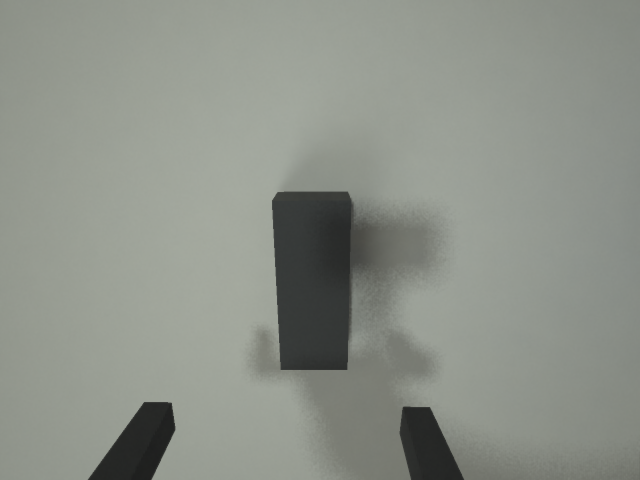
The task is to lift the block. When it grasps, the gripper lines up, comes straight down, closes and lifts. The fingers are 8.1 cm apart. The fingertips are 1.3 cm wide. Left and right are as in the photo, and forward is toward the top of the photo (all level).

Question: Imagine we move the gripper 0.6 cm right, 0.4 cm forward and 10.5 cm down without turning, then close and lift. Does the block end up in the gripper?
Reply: Yes

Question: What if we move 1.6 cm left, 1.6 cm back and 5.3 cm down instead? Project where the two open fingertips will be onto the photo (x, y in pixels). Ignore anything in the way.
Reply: (188, 357) and (344, 360)

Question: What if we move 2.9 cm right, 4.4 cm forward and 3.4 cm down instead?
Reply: (264, 266) and (462, 270)

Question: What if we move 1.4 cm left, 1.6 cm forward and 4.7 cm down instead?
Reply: (178, 310) and (351, 313)
